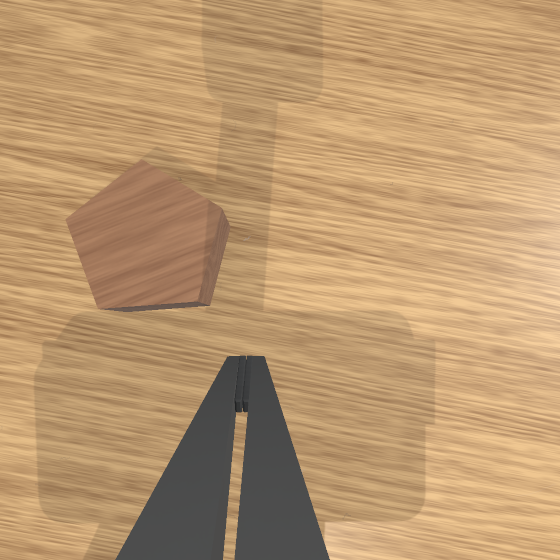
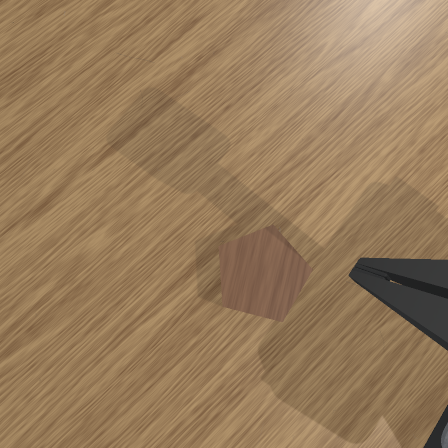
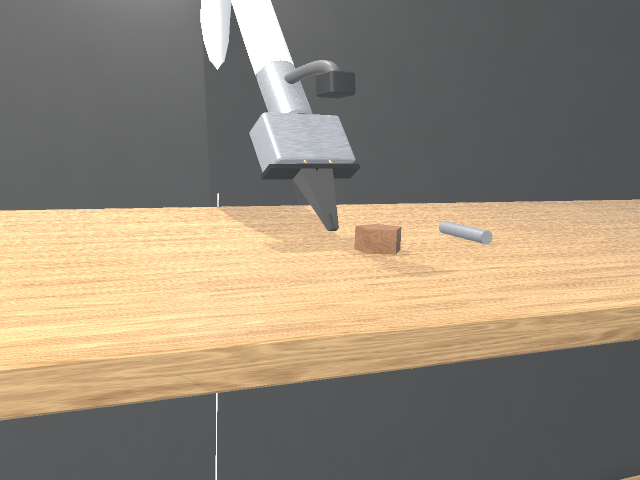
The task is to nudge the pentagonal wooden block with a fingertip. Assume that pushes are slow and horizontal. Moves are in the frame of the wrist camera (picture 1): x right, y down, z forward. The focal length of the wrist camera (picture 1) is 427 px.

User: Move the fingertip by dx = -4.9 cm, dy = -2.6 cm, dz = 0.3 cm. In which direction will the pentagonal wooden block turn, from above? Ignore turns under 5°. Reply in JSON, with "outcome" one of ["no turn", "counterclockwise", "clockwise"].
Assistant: {"outcome": "clockwise"}

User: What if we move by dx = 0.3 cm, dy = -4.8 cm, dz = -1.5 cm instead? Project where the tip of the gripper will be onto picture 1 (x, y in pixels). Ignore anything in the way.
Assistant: (253, 206)

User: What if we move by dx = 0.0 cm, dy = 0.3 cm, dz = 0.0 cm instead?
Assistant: (246, 369)

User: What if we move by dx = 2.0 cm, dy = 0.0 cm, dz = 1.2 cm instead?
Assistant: (306, 354)

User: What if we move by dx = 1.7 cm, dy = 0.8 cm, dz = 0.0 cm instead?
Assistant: (300, 385)
